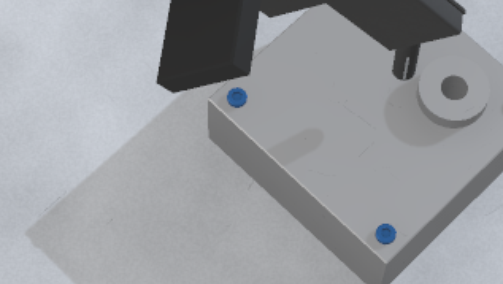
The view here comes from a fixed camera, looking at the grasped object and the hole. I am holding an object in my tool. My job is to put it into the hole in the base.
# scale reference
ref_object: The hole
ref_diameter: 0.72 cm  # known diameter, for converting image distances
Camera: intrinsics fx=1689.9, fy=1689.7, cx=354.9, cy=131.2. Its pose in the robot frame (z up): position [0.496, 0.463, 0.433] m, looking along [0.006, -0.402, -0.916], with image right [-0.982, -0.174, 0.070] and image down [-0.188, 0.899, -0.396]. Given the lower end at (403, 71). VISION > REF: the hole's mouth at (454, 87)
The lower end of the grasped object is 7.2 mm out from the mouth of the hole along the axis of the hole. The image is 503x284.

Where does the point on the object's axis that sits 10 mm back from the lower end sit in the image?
(406, 53)
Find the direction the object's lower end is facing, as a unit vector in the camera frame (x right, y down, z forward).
[-0.06, 0.42, 0.91]
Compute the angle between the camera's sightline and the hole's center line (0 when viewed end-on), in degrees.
26
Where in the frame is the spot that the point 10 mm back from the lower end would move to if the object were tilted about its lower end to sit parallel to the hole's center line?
(407, 54)
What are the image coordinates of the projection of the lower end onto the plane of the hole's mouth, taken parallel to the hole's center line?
(400, 83)
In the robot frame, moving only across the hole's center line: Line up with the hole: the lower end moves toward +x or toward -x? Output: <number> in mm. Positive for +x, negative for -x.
-14
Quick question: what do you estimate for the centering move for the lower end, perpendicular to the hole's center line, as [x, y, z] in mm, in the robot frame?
[-14.2, -1.6, 0.0]
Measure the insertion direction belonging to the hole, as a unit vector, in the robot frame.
[0.00, 0.00, -1.00]
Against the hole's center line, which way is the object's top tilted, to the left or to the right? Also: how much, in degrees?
1 degree left
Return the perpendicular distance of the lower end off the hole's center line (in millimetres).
14
